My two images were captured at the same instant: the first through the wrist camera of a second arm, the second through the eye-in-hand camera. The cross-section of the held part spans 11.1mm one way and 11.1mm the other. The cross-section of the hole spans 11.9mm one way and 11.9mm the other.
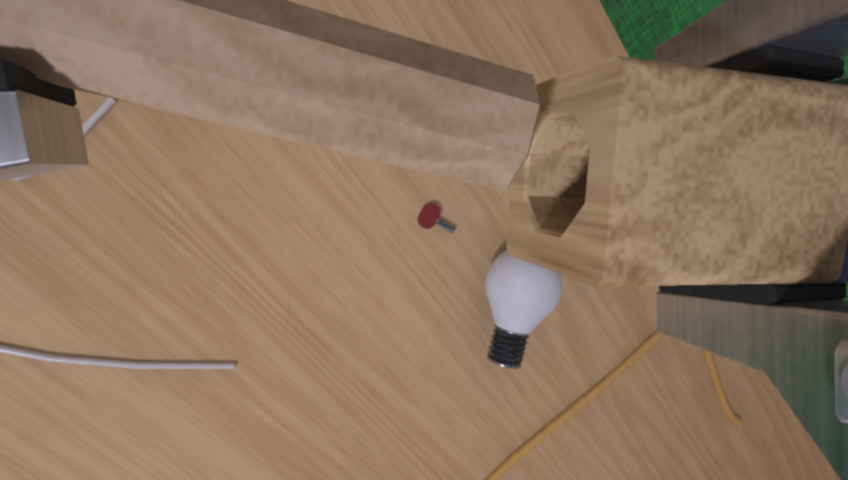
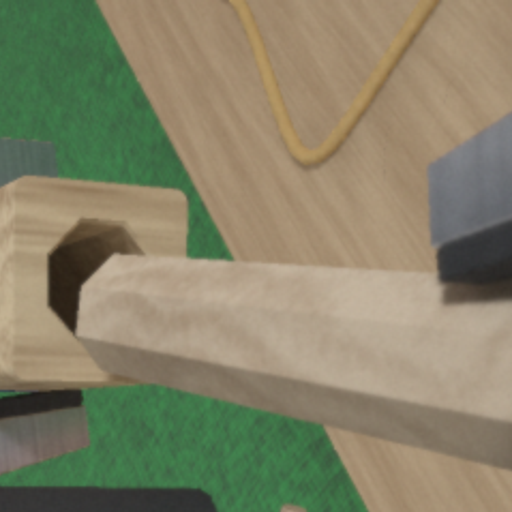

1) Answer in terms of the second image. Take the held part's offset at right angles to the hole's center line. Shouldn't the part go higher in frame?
Yes
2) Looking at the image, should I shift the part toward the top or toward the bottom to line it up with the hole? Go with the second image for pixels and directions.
Shift it toward the top of the image.
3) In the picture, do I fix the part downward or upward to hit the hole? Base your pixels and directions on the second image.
Fix it upward in the picture.
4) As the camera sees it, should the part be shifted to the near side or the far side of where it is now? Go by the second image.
the far side
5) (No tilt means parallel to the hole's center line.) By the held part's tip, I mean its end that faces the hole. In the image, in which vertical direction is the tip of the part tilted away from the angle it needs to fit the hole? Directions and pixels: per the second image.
Up
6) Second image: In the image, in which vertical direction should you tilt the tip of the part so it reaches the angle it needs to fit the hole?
Down
